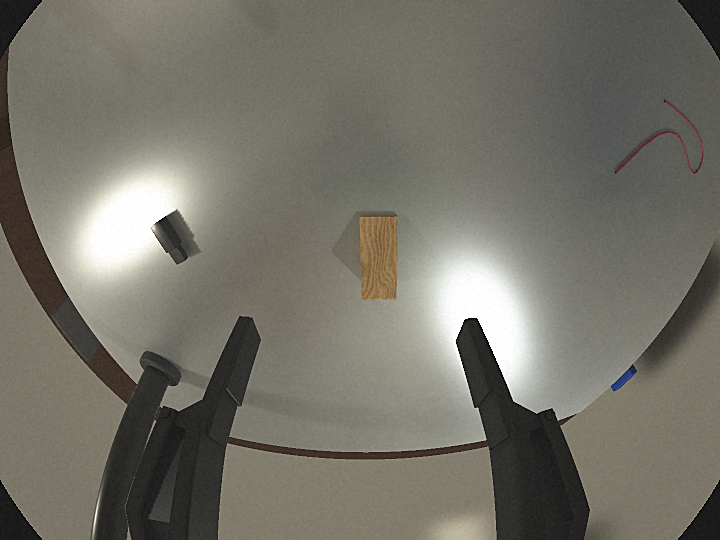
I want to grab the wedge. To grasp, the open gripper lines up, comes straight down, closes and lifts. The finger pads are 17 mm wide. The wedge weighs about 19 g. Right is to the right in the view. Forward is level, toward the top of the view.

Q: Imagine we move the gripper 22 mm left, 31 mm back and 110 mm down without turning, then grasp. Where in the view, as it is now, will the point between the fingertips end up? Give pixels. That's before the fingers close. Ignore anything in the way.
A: (334, 258)

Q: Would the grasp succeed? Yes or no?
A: No

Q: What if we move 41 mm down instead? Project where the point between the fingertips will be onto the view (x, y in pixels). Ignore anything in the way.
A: (358, 279)

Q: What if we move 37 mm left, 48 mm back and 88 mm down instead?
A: (316, 288)

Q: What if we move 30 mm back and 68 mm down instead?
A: (358, 289)

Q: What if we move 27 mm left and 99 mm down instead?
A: (324, 233)
